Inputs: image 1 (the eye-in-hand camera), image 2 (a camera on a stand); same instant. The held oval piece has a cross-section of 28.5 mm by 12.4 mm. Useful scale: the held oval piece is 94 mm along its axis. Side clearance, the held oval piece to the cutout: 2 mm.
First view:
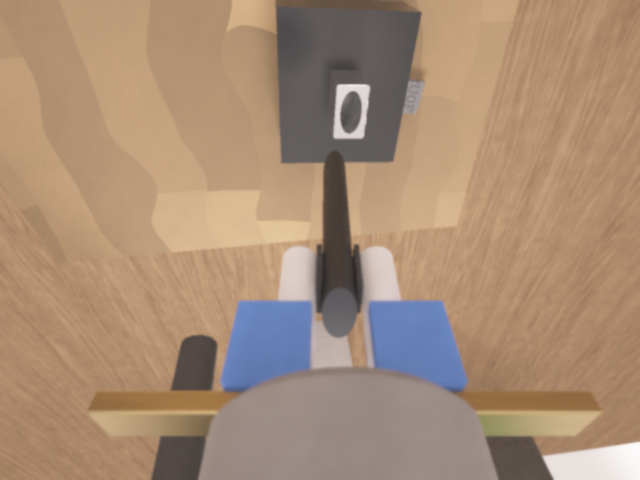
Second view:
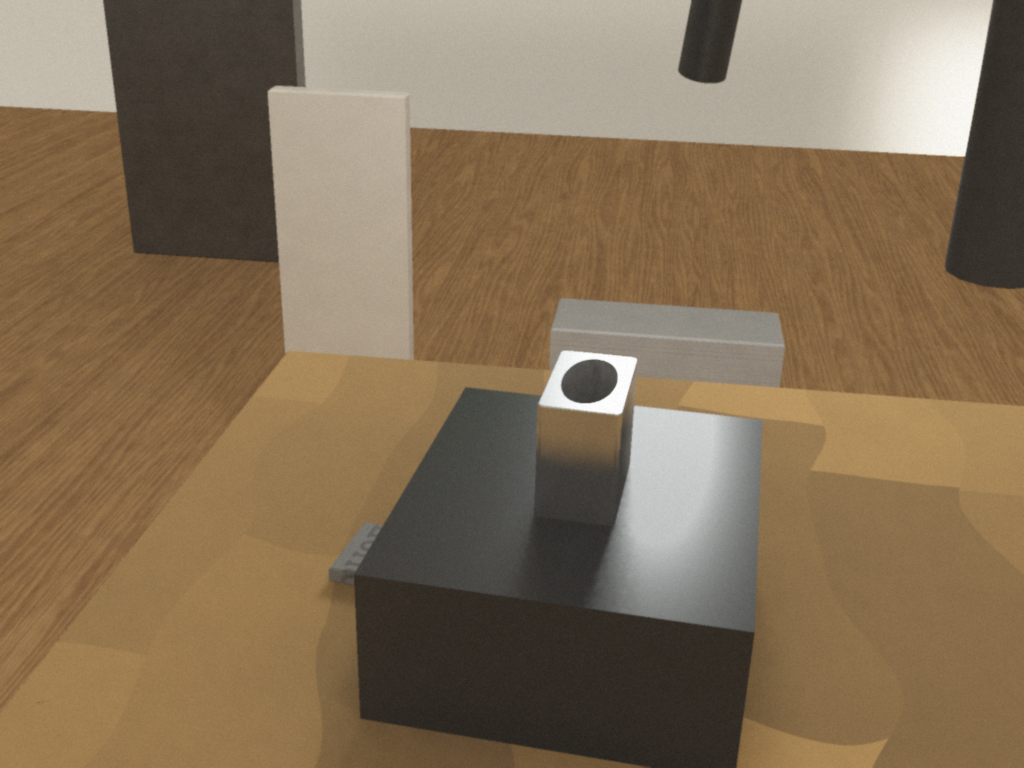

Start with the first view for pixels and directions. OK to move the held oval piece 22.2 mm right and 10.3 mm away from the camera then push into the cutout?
Not yet. Tilt the held oval piece's tail end 6.2° right, pivoting on its tip. Roll it 2.9° clockwise, as seen from its tail end. Then make that move, and guide it straight in.
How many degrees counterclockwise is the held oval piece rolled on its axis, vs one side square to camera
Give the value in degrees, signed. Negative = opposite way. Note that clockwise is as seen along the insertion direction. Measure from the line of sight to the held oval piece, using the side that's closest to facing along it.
-2.8
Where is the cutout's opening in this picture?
(351, 113)
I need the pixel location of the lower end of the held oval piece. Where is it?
(334, 174)
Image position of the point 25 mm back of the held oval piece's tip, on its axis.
(335, 200)
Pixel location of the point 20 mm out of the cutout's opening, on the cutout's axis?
(355, 124)
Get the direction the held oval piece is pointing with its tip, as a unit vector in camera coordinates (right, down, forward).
[0.00, -0.66, 0.75]
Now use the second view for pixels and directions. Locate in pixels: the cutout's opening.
(589, 380)
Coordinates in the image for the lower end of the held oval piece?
(702, 73)
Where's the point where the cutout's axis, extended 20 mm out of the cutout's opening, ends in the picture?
(593, 316)
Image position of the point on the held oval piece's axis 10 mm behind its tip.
(710, 32)
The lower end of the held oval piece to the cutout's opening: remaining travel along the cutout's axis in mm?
89.6 mm
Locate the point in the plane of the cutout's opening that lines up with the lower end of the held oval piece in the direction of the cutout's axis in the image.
(673, 391)
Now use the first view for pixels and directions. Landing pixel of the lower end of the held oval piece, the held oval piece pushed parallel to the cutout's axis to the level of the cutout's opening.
(318, 111)
